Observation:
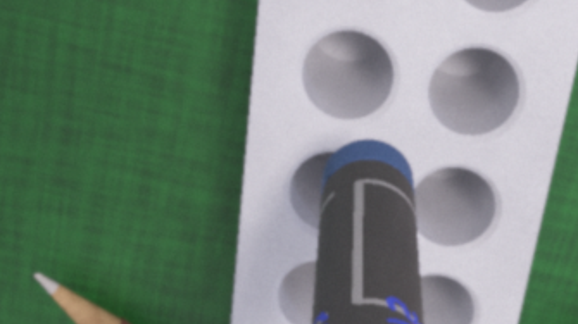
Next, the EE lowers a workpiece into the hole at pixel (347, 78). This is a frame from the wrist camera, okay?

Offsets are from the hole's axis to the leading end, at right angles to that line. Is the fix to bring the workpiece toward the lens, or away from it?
Toward the lens, 10.9 mm.
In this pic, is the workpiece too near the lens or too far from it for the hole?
Too far
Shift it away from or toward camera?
Toward
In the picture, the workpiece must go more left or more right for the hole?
More left
